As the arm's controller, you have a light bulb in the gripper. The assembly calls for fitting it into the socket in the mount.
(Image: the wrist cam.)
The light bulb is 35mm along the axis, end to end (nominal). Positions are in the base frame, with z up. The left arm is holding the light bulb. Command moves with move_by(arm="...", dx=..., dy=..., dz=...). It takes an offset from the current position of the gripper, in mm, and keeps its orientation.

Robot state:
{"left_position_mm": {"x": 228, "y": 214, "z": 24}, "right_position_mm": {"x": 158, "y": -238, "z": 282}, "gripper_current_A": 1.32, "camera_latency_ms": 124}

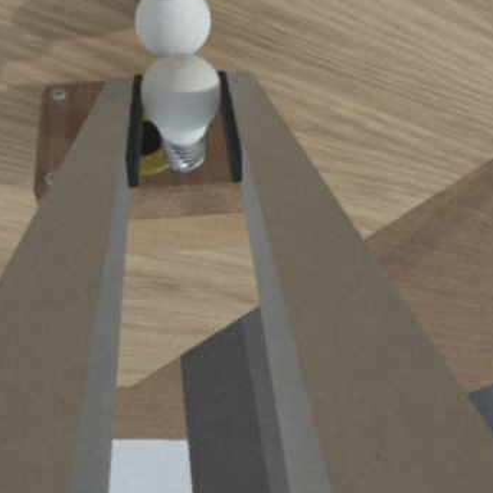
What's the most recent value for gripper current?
1.32 A
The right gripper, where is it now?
{"x": 158, "y": -238, "z": 282}
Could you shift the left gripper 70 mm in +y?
move_by(arm="left", dx=0, dy=70, dz=0)
